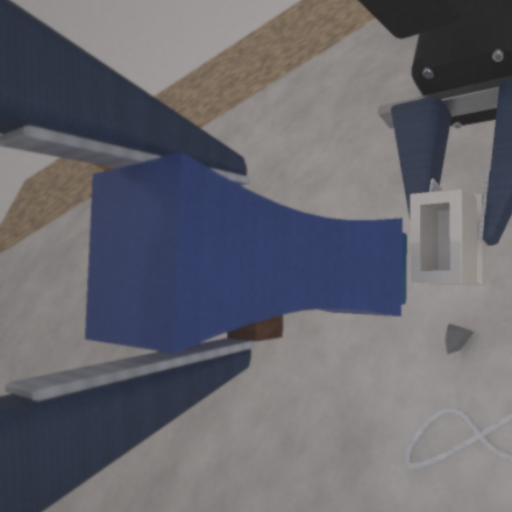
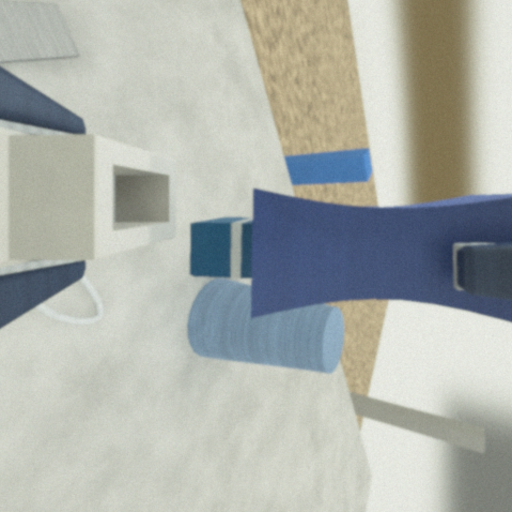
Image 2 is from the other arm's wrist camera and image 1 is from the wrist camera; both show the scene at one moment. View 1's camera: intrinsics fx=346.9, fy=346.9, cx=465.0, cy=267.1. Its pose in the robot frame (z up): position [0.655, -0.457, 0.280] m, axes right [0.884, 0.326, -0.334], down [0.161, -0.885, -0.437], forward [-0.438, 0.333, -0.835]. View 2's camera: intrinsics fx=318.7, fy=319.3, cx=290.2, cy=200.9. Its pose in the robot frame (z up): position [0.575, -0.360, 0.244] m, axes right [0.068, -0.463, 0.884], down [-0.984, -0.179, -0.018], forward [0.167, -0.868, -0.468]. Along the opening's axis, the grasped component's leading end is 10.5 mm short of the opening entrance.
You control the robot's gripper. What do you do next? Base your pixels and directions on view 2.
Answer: Shift the grasped component 10.6 mm up in the image and 12.6 mm towards the camera. Then push it straight in.
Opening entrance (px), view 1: [434, 237]
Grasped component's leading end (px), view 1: [393, 268]
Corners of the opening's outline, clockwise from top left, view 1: [420, 204], [449, 202], [450, 270], [420, 270]
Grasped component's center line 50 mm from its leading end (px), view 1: [262, 261]
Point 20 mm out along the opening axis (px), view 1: [405, 231]
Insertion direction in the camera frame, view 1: [0.39, 0.01, 0.92]
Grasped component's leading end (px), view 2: [207, 242]
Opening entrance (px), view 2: [145, 198]
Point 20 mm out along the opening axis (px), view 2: [233, 198]
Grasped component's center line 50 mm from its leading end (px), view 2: [401, 247]
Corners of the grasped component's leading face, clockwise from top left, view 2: [190, 223], [220, 217], [220, 256], [189, 274]
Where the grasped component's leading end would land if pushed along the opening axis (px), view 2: [168, 241]
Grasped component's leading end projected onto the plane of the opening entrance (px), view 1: [408, 268]
